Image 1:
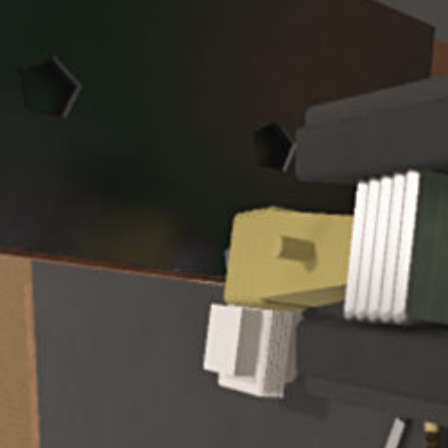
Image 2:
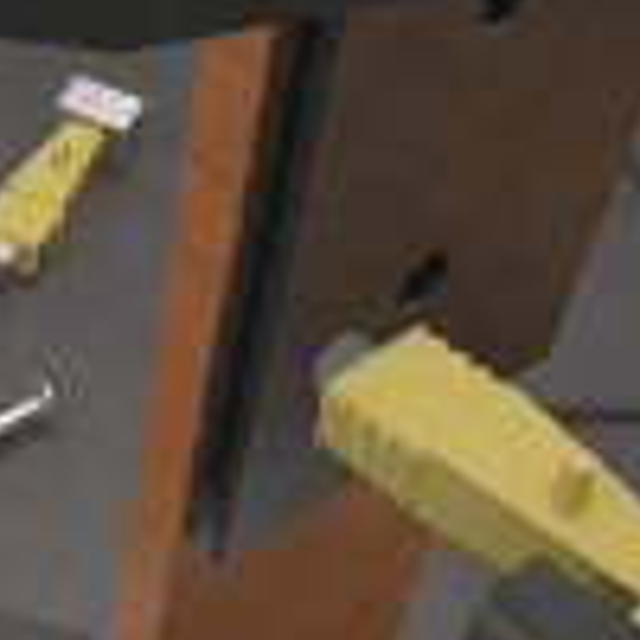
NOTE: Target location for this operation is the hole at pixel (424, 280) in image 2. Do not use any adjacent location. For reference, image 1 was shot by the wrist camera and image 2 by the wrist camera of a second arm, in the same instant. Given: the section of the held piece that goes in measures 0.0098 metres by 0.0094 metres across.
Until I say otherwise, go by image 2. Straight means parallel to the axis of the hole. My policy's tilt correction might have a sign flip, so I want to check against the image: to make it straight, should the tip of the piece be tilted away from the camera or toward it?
The tip should be tilted toward the camera.
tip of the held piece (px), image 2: (335, 359)
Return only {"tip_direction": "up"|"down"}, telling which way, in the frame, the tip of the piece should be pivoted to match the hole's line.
{"tip_direction": "up"}
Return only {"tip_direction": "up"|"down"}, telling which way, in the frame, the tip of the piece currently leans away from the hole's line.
{"tip_direction": "down"}
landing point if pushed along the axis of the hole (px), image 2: (291, 319)
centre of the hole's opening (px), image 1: (274, 146)
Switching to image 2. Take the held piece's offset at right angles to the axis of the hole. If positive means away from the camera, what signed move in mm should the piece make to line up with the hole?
+26.0 mm
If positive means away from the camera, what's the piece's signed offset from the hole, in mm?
-26.0 mm
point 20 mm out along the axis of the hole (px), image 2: (525, 365)
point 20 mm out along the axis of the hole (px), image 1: (325, 137)
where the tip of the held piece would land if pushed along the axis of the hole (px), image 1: (221, 262)
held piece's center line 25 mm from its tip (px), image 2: (477, 461)
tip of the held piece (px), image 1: (241, 262)
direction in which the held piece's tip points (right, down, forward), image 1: [-0.50, 0.04, 0.86]
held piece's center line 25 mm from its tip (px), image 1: (296, 259)
